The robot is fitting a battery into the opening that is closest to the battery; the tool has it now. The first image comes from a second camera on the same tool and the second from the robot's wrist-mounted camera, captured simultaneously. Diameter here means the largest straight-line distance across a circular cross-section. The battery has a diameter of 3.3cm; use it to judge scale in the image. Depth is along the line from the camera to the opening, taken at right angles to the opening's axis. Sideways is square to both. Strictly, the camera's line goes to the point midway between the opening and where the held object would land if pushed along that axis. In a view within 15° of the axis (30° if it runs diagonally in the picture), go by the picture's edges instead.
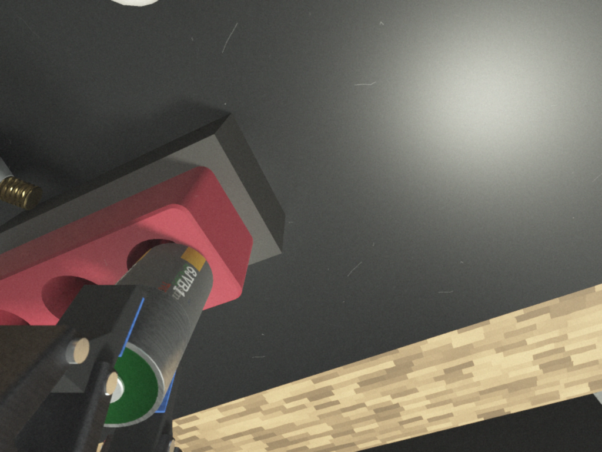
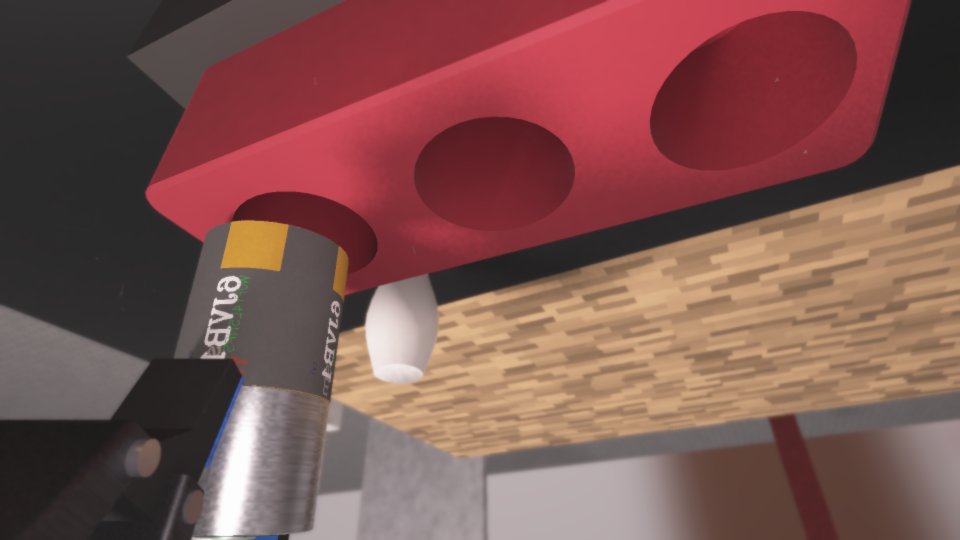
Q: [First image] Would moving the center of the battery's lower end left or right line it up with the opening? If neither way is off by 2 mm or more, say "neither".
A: left

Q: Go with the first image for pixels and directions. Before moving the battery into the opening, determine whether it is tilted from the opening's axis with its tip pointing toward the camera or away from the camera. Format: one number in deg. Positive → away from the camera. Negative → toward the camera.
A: 10

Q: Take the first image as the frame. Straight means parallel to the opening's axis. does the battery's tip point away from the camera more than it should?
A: yes

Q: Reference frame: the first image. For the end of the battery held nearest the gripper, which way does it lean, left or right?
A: left

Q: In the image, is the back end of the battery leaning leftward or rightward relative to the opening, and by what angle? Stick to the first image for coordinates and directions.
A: Leftward, 4°
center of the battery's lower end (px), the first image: (176, 276)
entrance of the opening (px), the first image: (166, 270)
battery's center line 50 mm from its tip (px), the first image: (122, 356)
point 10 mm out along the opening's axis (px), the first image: (157, 285)
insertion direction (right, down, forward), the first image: [0.01, -0.51, 0.86]
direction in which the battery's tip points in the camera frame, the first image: [-0.02, -0.34, 0.94]
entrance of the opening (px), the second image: (307, 238)
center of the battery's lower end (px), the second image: (279, 251)
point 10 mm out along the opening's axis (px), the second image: (299, 272)
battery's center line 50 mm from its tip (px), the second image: (237, 471)
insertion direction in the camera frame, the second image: [-0.01, -0.83, 0.56]
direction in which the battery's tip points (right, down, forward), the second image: [0.02, -0.92, 0.40]
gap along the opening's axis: 4 mm
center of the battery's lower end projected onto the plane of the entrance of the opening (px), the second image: (283, 238)
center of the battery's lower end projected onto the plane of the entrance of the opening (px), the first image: (178, 271)
